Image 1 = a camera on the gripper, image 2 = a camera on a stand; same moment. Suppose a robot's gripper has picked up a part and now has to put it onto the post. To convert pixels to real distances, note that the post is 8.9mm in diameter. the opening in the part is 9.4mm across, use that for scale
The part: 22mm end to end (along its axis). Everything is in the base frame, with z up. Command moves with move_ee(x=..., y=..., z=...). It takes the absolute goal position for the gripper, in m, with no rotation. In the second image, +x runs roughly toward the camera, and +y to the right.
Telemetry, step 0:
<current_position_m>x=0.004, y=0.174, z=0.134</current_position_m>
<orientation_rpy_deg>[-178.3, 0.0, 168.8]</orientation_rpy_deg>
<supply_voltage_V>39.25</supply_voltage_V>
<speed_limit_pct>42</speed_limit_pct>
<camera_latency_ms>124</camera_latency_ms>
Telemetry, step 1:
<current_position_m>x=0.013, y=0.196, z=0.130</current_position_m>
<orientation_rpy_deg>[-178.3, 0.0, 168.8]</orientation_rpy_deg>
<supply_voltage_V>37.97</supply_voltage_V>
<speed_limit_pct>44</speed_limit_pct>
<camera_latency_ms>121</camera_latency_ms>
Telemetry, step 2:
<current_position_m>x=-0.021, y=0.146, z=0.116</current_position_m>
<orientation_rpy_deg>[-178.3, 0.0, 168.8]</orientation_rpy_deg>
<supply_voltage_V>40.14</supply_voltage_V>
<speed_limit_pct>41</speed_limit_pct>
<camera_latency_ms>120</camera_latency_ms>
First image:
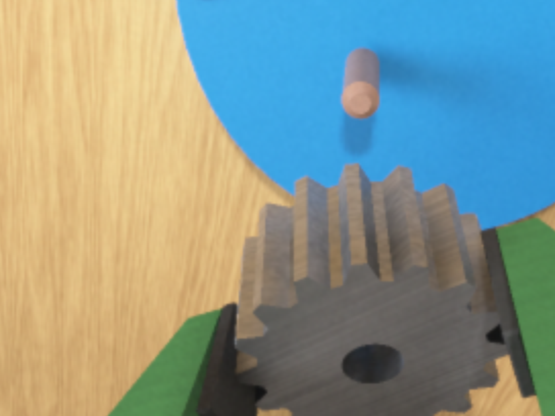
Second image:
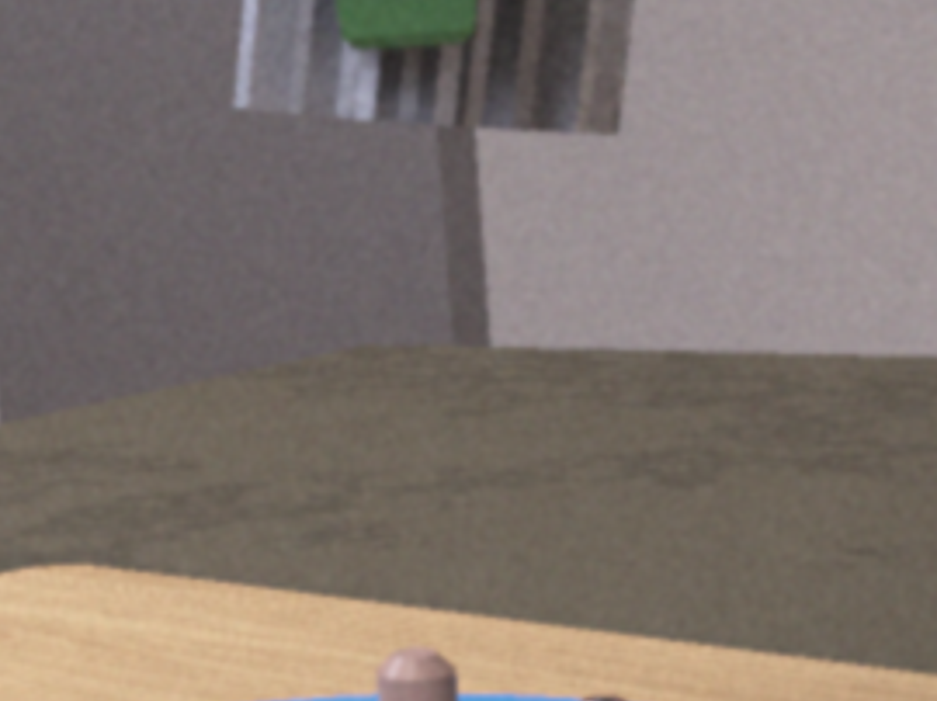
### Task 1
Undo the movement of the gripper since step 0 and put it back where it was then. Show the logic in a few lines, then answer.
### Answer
Now at x=-0.021, y=0.146, z=0.116
Move by x=0.025, y=0.028, z=0.018
x: -0.021 + 0.025 = 0.004
y: 0.146 + 0.028 = 0.174
z: 0.116 + 0.018 = 0.134
=> move_ee(x=0.004, y=0.174, z=0.134)
